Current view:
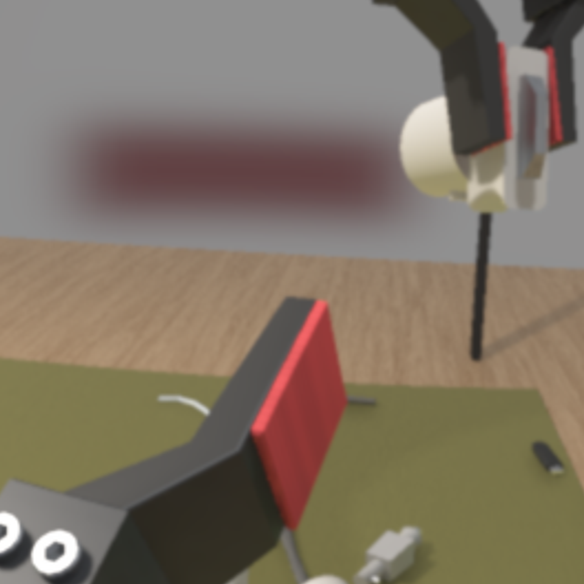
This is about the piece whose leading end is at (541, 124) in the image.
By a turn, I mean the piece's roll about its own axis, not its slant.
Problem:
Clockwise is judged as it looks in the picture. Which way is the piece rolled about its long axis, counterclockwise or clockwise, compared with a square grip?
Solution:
clockwise
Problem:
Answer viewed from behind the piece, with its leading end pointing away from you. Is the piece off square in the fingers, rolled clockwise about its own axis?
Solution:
no
